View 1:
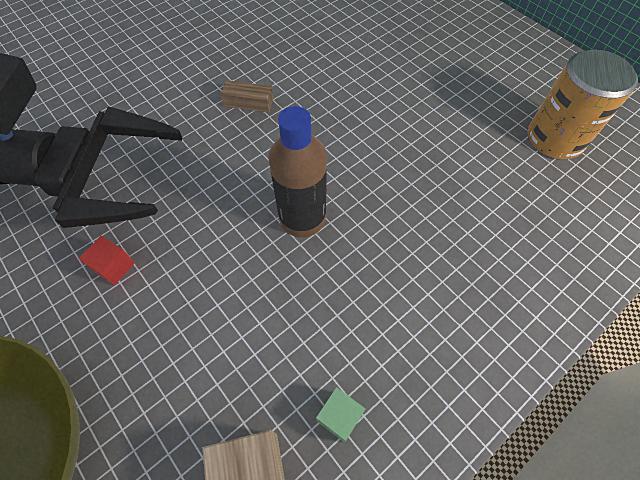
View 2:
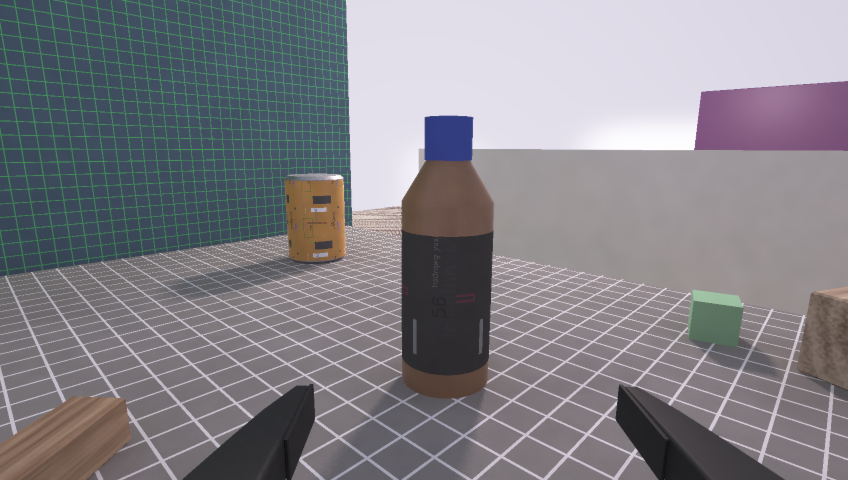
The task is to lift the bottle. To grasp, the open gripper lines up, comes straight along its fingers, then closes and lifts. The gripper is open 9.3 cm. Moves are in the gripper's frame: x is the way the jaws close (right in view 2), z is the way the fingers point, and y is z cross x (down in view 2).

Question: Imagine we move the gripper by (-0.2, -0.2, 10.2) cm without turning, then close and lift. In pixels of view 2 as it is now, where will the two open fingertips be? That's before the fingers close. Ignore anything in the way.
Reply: (355, 291) and (530, 292)

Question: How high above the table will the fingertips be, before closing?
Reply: 6.9 cm

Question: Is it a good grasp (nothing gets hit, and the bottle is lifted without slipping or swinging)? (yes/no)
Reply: no
